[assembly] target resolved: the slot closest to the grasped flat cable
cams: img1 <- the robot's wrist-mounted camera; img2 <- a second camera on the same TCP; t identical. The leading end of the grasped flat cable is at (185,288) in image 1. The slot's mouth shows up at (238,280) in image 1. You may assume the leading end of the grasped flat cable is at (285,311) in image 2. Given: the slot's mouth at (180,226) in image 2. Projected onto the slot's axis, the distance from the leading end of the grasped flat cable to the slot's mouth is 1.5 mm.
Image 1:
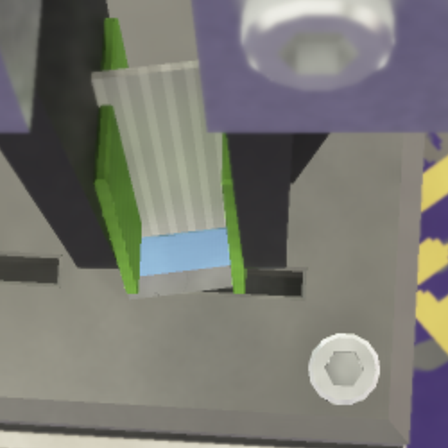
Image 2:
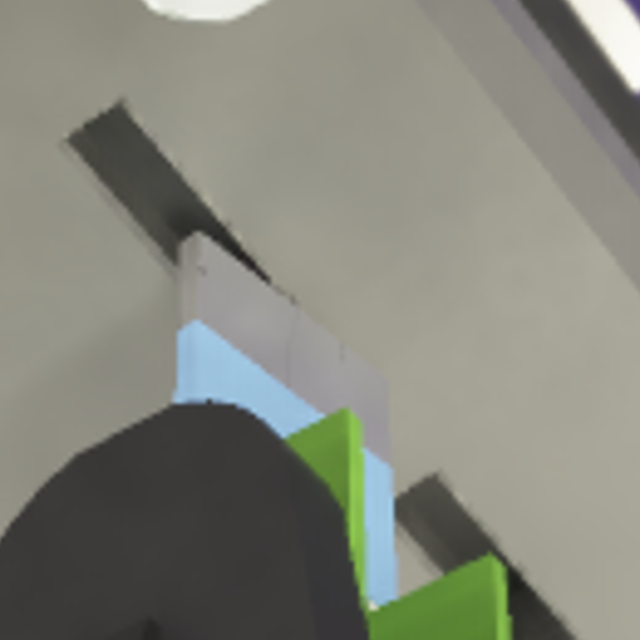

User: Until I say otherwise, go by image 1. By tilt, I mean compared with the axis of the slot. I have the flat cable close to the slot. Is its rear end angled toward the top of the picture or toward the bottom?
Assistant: Top
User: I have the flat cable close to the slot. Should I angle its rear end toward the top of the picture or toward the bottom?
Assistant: Bottom
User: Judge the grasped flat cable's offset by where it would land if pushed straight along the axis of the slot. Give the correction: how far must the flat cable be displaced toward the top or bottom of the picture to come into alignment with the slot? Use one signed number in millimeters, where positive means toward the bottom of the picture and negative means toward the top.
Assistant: -0.8 mm
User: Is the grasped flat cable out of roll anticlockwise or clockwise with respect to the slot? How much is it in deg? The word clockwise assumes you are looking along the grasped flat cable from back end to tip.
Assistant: anticlockwise, 11°
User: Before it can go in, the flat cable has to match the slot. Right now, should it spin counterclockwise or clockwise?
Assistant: clockwise
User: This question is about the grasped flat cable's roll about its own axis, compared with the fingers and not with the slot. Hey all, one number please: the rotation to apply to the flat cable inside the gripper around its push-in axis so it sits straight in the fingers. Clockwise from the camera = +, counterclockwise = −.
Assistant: 8°
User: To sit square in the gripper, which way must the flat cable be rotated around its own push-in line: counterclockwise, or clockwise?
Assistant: It must be rotated clockwise, by 8 degrees.
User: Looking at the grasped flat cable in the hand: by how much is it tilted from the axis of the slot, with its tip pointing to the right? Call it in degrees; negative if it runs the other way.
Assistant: -2
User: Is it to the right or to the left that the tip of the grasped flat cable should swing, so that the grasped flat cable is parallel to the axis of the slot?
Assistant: right
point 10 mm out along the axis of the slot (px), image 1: (227,260)
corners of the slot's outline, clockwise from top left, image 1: (176,264), (303,271), (301,296), (174,289)
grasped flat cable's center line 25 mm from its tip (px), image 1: (152,116)
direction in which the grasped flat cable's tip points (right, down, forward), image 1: [0.00, 0.38, 0.93]
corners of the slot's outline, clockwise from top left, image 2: (67,144), (120,106), (289,305), (238,341)
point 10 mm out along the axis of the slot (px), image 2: (260,413)
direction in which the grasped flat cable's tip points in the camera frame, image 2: [0.00, -0.56, 0.83]
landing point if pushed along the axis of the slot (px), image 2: (273,285)
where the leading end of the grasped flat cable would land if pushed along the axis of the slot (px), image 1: (187,290)
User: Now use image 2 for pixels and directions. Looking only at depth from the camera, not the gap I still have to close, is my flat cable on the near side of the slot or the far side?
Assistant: It's on the far side.
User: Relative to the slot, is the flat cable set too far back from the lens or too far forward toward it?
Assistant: Too far back from the lens, 3.7 mm.
